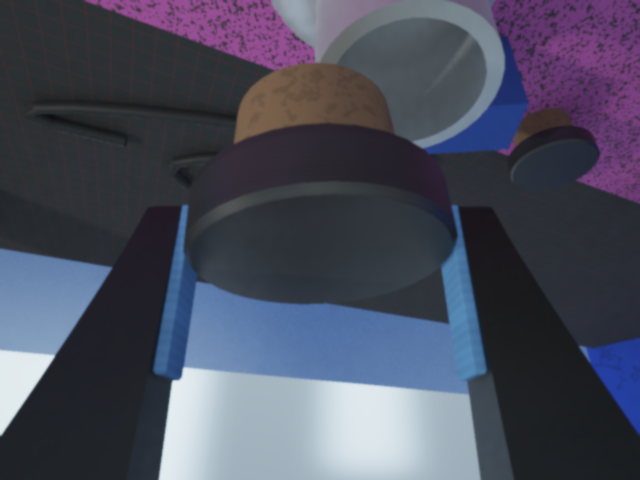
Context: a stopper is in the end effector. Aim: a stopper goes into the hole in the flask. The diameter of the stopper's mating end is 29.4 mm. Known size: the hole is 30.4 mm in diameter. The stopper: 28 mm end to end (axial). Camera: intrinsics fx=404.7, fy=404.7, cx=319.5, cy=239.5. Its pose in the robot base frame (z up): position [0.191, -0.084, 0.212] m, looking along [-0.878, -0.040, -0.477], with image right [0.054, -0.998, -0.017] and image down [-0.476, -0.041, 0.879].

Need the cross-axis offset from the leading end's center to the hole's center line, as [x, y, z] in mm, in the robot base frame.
[0.6, -18.0, 0.0]
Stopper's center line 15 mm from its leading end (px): (317, 192)
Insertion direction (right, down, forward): [0.02, -0.88, 0.48]
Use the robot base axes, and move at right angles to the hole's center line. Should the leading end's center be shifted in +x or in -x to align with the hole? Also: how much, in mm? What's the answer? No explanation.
+x, 0.6 mm
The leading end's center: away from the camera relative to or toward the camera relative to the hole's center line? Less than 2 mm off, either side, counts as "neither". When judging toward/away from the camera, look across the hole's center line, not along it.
Toward
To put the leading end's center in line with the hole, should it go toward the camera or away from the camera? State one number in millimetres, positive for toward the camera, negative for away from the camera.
-2.6
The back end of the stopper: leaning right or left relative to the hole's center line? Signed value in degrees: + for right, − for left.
4
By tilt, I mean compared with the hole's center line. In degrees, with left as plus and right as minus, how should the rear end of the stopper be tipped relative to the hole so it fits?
+4°
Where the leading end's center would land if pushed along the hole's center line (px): (315, 87)
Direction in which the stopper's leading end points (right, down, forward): [-0.05, -0.89, 0.45]
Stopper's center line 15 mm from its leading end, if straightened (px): (311, 191)
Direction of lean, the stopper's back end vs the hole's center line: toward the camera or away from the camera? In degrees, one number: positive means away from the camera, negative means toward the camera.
2
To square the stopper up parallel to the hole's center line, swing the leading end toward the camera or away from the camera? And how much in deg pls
Away, 2°
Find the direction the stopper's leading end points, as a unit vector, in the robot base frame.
[0.02, 0.07, -1.00]
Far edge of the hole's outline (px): (401, 142)
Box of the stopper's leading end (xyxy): [238, 62, 388, 171]
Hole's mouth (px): (405, 90)
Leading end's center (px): (313, 125)
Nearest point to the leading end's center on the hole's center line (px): (410, 128)
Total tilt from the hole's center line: 4°
